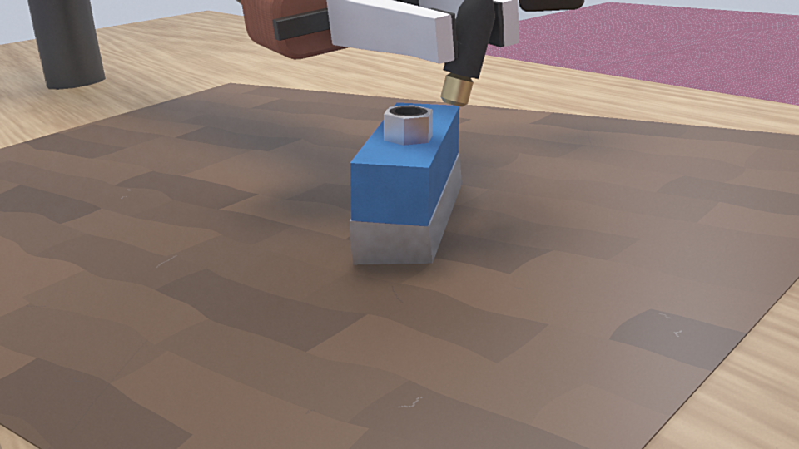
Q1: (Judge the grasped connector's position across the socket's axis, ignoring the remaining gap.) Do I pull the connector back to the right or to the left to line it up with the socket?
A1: left

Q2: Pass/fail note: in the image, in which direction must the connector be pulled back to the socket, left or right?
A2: Left

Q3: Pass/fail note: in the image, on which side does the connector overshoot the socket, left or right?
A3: Right

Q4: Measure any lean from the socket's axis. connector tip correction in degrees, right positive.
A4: 13

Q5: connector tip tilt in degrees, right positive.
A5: -13

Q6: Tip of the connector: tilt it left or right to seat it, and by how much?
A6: Right by 13°

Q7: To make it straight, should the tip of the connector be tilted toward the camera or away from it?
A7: The tip should be tilted 10° away from the camera.

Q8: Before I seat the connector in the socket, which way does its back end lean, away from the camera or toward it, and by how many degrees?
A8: Away from the camera, by 10 degrees.

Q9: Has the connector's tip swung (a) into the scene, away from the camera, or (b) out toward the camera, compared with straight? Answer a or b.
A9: b
